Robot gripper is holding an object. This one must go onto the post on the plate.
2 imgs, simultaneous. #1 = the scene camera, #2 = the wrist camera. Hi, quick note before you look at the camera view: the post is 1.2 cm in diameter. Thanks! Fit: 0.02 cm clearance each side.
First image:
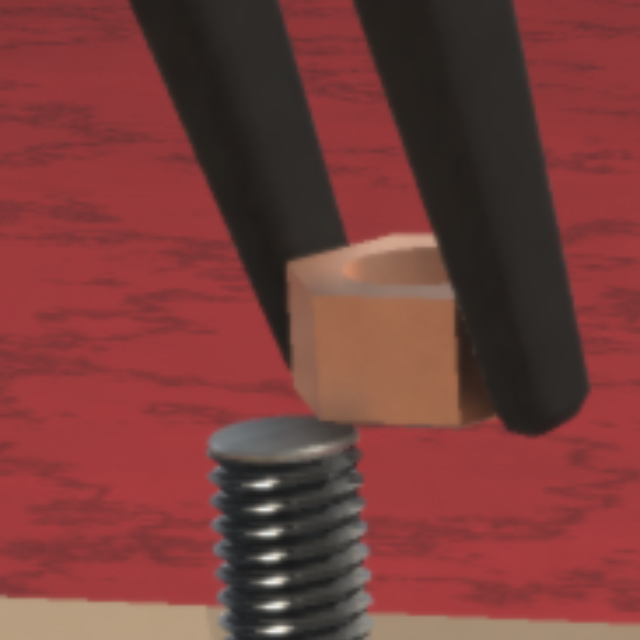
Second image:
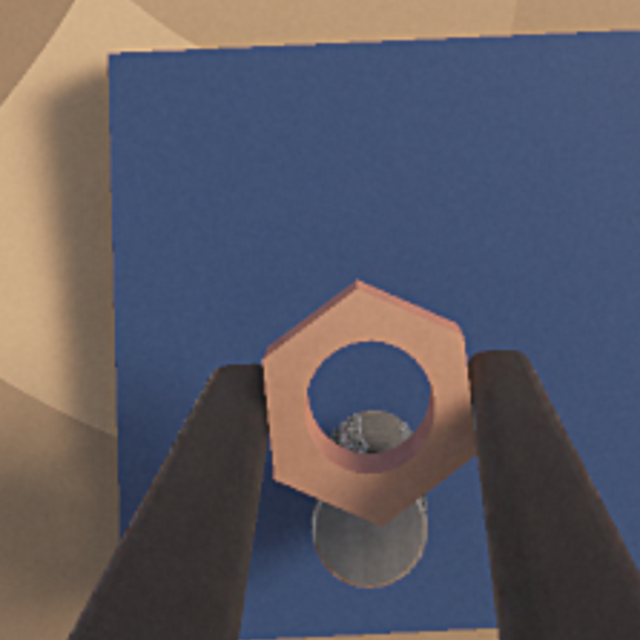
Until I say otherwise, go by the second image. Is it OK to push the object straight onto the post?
Not yet. Shift the object 13.7 mm toward the bottom of the picture. Then push it straight on.
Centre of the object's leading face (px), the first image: (430, 394)
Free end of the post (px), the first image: (283, 433)
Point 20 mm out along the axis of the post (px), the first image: (265, 176)
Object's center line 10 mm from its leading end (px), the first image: (423, 268)
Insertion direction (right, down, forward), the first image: [0.09, 0.95, 0.29]
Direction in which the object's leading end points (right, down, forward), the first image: [0.08, 0.95, 0.30]
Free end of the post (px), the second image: (369, 529)
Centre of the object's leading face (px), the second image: (368, 390)
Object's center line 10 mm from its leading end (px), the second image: (369, 406)
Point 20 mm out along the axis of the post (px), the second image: (366, 583)
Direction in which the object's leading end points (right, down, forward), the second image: [-0.03, 0.11, 0.99]
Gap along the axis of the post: 0.4 mm
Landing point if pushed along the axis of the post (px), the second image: (368, 389)
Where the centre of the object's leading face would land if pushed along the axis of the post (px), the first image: (430, 399)
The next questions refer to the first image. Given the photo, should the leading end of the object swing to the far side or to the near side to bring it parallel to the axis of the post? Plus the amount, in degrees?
Near side, 1°
